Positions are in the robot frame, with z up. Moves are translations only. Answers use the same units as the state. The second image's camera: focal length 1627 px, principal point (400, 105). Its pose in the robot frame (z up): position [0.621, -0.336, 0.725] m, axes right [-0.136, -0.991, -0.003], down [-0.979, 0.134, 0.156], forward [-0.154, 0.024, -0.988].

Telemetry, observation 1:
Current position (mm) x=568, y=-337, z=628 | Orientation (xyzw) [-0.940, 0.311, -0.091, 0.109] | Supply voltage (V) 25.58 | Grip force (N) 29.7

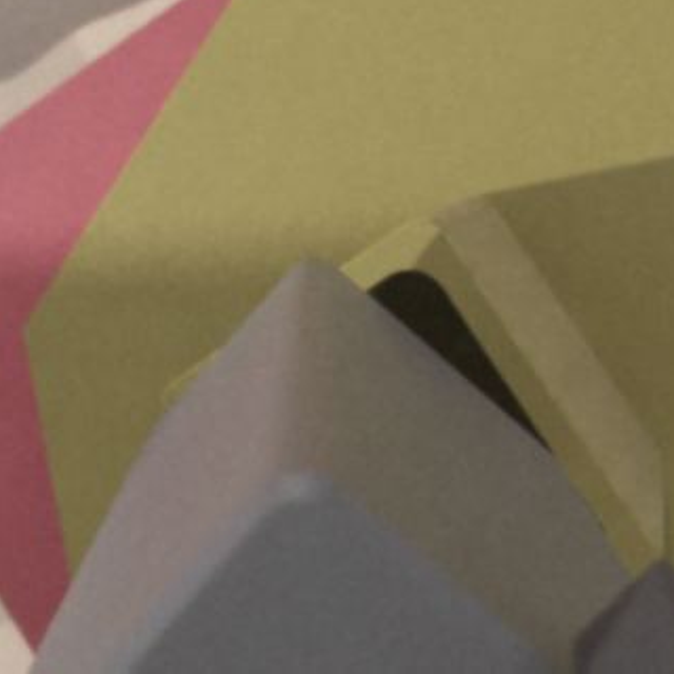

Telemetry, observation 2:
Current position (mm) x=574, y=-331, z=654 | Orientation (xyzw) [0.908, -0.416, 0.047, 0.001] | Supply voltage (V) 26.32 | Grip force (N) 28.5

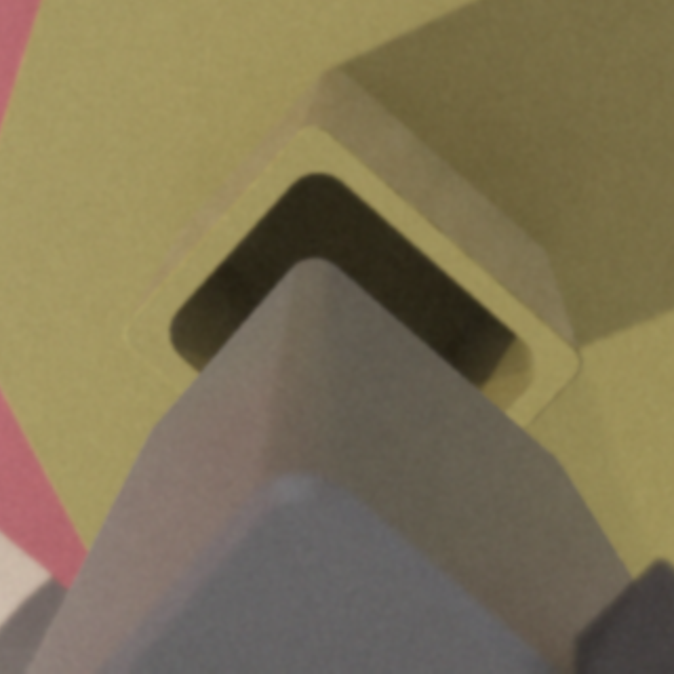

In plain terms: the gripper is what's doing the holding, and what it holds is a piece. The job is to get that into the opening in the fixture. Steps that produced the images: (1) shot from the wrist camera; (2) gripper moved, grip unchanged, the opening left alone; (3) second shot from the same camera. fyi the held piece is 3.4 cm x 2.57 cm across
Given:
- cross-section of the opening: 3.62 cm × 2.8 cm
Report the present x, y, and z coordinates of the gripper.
x=574, y=-331, z=654

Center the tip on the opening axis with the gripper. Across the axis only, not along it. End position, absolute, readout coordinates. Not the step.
x=575, y=-330, z=654

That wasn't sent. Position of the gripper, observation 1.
x=568, y=-337, z=628

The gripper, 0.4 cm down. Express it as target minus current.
x=0, y=0, z=-4
